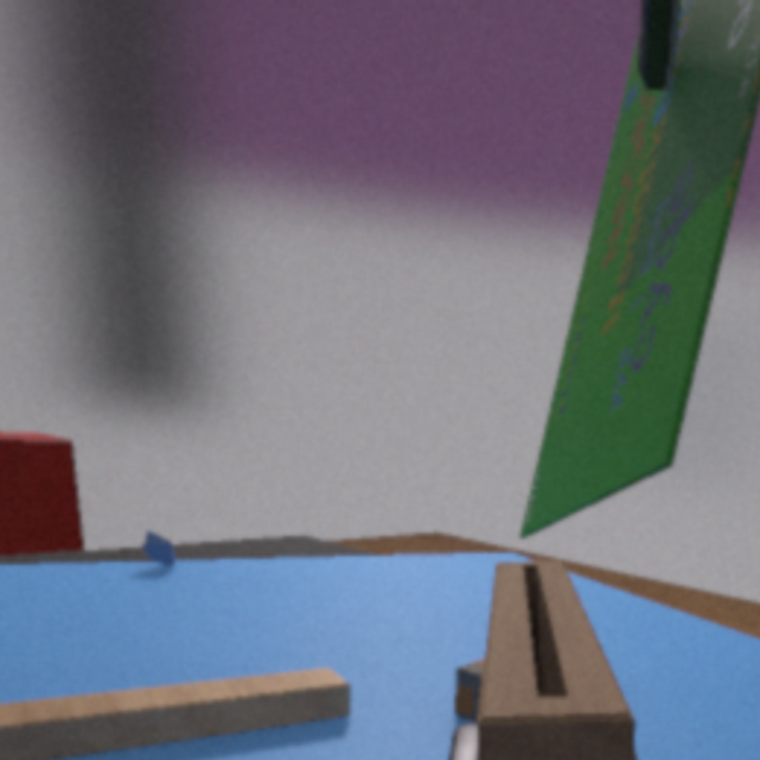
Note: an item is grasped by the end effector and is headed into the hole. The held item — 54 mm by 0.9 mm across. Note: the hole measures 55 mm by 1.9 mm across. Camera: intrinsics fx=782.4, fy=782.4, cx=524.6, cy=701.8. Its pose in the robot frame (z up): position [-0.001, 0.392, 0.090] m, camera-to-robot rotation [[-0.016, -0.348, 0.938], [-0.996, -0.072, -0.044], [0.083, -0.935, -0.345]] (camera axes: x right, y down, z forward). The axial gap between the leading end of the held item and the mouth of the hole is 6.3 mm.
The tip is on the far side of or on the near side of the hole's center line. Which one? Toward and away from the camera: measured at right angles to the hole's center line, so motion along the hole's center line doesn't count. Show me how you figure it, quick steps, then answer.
Tip at [575, 512], hole at [537, 607]
Gap along the axis ≈ 6.3 mm
Pushed straight in, it lands at [575, 561]
Its miss has a component of 43.9 px to the far side
Scale that way ≈ 1.5 px/mm
Offset = 43.9 / 1.5 = 29.3 mm
Answer: far side

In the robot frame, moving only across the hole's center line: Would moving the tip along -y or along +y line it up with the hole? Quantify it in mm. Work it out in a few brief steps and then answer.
Move right ≈ -4.2 mm, along [-0.06, -0.99, 0.11]
Move to the far side ≈ -29.2 mm, along [1.00, -0.06, -0.03]
y: -4.2 × -0.99 + -29.2 × -0.06 = 5.9 mm
Answer: +y, 5.9 mm

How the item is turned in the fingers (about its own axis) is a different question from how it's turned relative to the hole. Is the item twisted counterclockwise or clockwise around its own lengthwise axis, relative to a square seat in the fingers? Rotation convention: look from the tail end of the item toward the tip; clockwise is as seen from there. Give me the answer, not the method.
counterclockwise

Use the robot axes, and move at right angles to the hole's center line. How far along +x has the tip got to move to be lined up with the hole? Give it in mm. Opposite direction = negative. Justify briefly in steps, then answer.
Move right ≈ -4.2 mm, along [-0.06, -0.99, 0.11]
Move to the far side ≈ -29.2 mm, along [1.00, -0.06, -0.03]
x: -4.2 × -0.06 + -29.2 × 1.0 = -28.9 mm
Answer: -28.9

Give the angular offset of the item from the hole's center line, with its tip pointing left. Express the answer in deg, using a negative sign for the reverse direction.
14

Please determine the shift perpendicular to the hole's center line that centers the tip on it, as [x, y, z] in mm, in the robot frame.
[-28.9, 5.9, 0.4]

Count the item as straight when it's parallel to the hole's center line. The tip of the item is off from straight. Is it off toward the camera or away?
toward

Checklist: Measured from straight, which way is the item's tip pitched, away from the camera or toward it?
The tip is pitched 18° toward the camera.

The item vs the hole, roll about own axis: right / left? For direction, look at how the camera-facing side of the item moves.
right

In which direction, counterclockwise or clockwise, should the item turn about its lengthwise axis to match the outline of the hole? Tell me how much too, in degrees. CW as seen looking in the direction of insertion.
clockwise, 12°

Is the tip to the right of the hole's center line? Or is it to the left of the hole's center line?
right

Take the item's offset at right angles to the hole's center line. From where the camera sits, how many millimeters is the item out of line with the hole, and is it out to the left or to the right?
4.2 mm, to the right

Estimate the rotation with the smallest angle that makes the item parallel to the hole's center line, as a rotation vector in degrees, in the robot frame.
[-15, -17, 2]

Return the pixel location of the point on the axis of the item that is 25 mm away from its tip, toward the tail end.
[621, 319]

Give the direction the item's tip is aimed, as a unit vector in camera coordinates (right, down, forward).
[-0.23, 0.97, 0.01]

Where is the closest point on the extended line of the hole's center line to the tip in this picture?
[536, 540]

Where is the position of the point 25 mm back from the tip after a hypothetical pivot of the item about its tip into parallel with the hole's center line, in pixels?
[575, 293]

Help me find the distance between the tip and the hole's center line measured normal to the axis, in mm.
29.5 mm
